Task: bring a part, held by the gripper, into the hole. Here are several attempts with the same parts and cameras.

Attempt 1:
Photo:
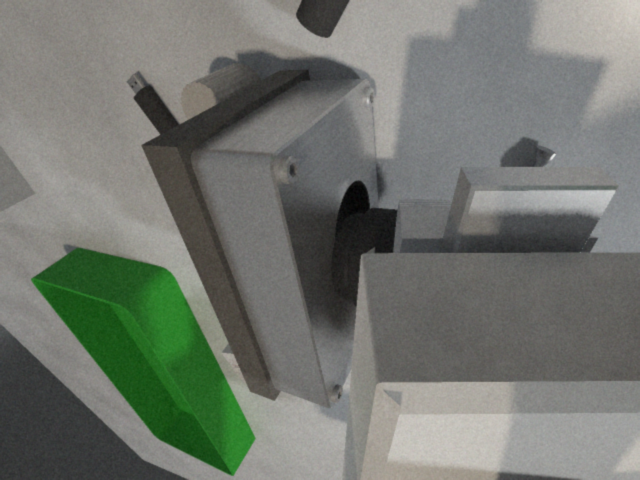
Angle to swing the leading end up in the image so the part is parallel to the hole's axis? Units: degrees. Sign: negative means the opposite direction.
2

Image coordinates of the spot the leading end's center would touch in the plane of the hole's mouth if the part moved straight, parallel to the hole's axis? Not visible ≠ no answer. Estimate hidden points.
(347, 255)

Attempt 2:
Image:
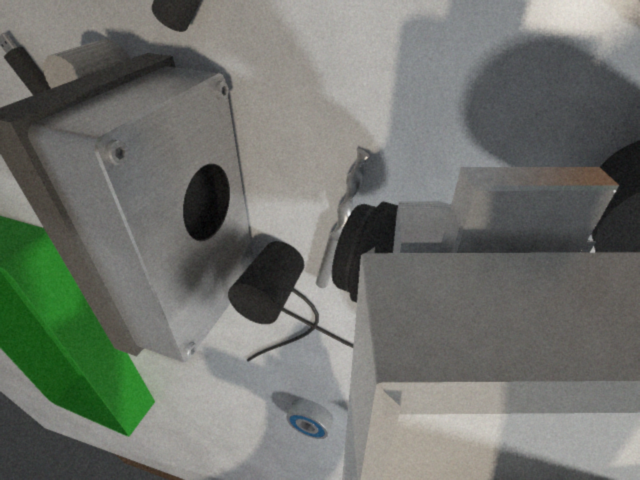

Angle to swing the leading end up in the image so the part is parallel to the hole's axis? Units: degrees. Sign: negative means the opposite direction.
-4

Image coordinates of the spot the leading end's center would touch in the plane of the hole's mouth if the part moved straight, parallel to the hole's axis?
(197, 208)

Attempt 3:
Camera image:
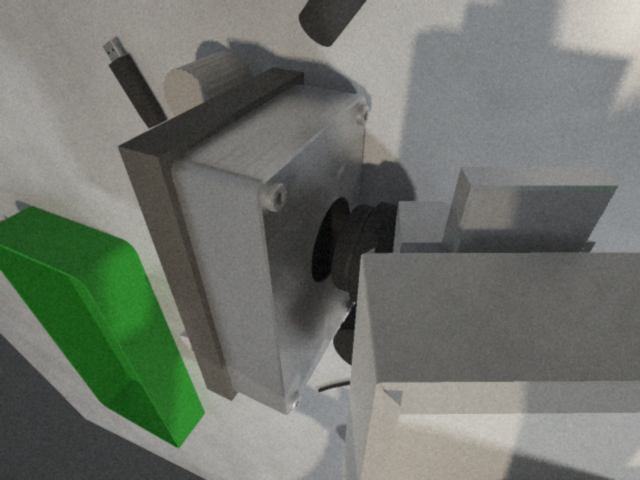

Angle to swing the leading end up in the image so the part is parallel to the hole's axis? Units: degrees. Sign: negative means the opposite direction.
0

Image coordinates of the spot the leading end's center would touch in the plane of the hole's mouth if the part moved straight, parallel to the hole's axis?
(332, 240)

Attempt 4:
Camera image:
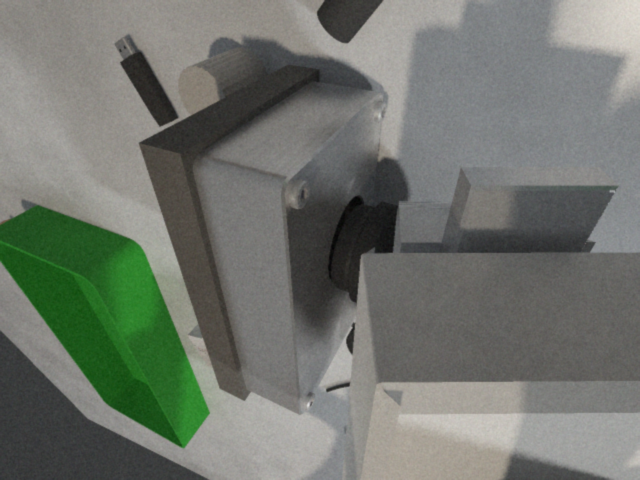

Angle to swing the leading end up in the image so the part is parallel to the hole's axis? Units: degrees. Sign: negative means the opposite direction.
0

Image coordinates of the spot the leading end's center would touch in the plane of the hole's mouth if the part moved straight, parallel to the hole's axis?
(345, 244)

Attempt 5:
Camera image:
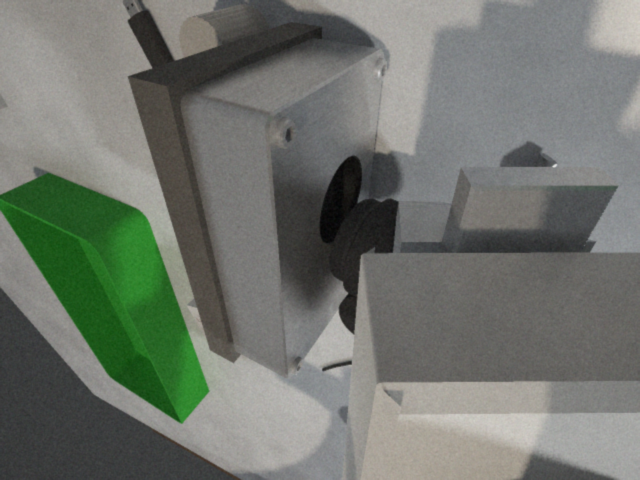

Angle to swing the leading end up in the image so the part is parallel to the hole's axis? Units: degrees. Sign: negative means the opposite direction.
-5

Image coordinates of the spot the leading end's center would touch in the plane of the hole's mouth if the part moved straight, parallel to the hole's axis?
(336, 231)

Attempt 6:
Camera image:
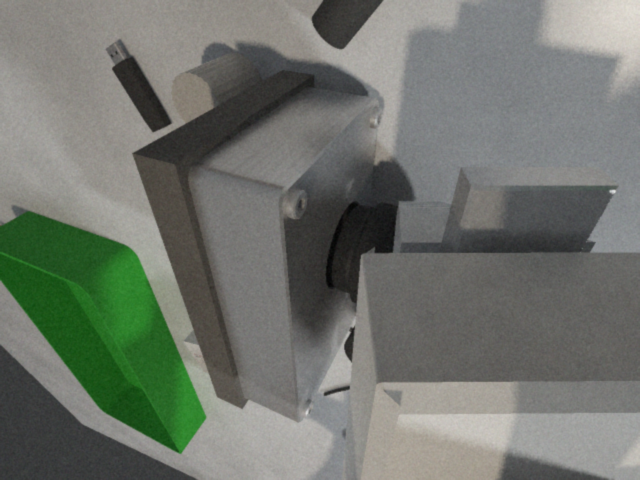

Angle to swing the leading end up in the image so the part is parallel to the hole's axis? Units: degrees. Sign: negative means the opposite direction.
0

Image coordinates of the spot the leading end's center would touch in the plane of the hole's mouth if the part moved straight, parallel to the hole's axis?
(344, 245)

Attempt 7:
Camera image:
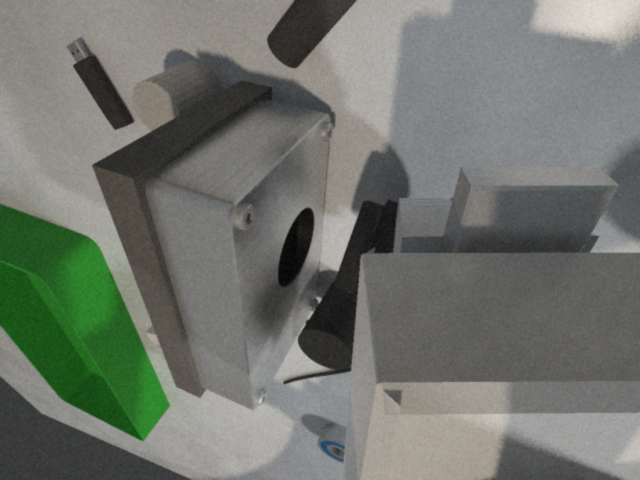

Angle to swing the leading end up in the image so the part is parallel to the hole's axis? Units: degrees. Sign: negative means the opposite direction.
-1

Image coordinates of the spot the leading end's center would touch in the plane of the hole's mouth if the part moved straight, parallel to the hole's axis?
(292, 224)

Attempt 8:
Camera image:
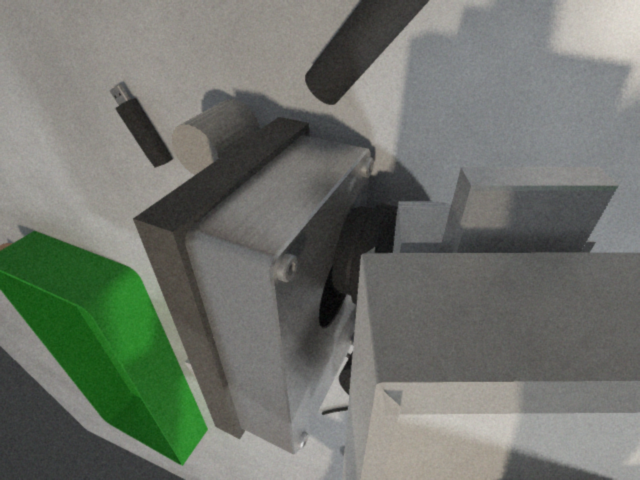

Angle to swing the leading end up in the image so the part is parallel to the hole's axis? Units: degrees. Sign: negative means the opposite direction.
2

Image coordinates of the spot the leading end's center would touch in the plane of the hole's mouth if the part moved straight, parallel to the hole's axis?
(345, 247)
